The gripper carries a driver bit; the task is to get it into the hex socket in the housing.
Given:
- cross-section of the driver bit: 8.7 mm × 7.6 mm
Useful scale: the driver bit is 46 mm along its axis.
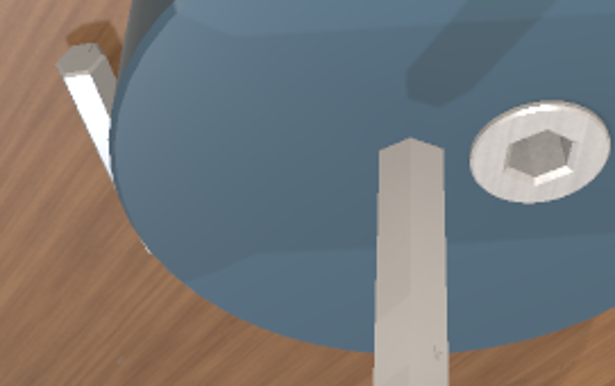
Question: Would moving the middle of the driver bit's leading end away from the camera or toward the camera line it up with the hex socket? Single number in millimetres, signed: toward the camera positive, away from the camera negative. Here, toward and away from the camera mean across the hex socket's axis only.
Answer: -11.4

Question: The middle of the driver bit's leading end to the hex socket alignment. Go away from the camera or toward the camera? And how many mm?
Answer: Away, 11.4 mm

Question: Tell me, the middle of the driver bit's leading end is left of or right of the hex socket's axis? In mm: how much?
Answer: Left, 16.1 mm

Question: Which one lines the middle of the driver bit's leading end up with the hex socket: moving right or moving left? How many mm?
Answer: Right, 16.1 mm

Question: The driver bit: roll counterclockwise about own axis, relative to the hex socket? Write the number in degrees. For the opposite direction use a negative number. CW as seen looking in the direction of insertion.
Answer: 7

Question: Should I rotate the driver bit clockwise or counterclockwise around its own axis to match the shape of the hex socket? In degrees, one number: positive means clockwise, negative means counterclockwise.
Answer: 7

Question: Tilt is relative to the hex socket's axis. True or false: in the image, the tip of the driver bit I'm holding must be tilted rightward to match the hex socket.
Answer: False

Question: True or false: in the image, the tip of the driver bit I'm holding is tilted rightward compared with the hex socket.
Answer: True

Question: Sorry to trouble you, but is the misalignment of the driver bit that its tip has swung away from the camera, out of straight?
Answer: No

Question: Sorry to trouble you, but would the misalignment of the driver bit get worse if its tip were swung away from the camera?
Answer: No
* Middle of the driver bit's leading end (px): (411, 158)
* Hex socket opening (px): (541, 158)
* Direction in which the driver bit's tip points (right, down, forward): [0.02, -0.69, 0.73]
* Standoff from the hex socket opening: 6.6 mm
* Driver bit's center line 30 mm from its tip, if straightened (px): (433, 371)
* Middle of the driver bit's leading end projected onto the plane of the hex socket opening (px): (407, 119)
